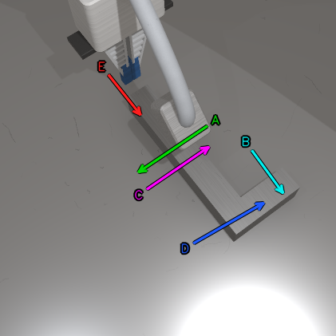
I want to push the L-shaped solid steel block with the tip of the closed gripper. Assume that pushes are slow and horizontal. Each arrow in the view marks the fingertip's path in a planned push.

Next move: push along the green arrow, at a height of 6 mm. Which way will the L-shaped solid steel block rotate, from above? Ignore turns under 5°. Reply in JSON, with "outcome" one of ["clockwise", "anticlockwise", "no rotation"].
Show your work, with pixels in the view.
The push goes from (206, 126) to (139, 171).
In the view, it goes mostly left.
The center of mass is at (206, 168).
The push's line passes above the center of mass.
Pushing left, above the center of mass, turns it counterclockwise.
Answer: {"outcome": "anticlockwise"}
